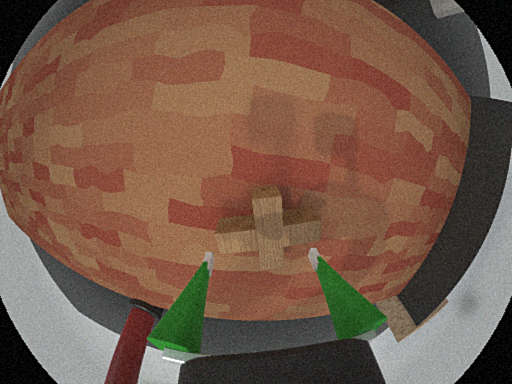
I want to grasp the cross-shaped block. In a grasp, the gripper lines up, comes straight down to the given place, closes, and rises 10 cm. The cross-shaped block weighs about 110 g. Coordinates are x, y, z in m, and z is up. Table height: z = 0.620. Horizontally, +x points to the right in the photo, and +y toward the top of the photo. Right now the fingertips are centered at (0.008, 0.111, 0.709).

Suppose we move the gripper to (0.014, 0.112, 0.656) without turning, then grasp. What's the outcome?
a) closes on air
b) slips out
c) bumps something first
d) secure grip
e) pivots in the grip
a

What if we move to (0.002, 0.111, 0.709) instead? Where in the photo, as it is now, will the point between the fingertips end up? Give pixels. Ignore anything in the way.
(254, 256)

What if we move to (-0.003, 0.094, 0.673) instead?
(247, 244)

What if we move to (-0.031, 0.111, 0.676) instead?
(215, 230)

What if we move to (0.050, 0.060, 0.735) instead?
(312, 312)
